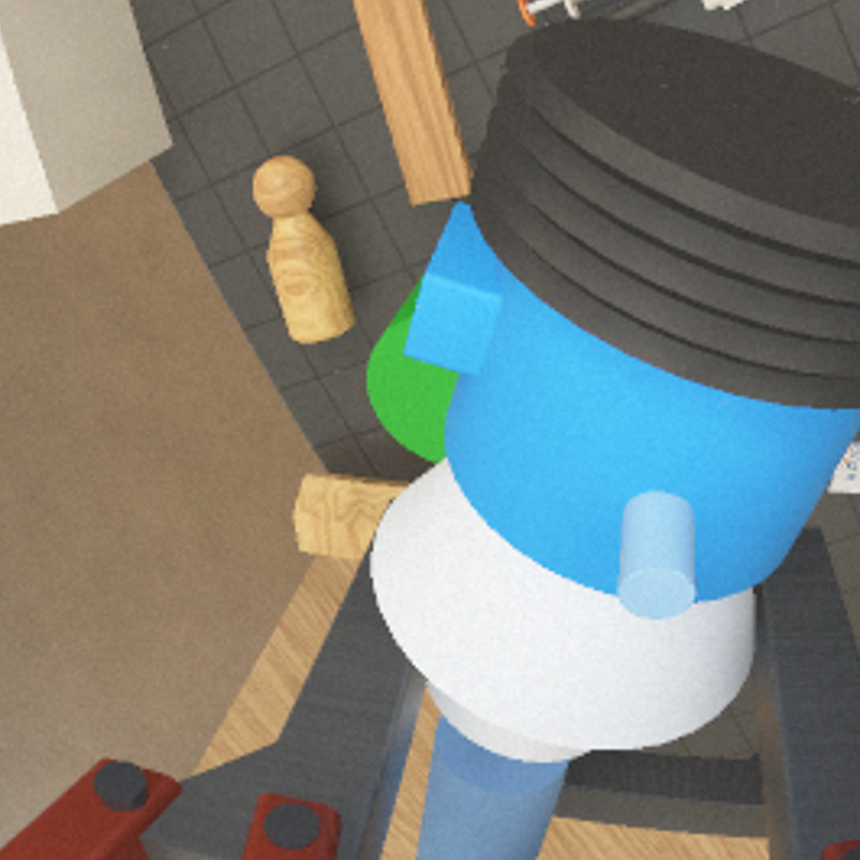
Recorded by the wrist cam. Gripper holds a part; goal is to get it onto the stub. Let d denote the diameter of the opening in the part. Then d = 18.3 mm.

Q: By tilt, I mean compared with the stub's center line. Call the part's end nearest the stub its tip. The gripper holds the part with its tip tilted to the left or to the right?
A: The tip is tilted to the left.
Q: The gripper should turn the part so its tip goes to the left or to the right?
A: So the tip goes to the right.
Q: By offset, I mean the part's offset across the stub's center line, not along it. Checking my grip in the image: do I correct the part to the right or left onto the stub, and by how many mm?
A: Left, 0.8 mm
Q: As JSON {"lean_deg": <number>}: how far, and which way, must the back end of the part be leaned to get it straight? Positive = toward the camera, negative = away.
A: {"lean_deg": -2}
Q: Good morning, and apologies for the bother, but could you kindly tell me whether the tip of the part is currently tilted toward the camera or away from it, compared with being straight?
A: Away
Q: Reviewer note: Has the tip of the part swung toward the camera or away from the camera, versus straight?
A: The tip has swung 2° away from the camera.
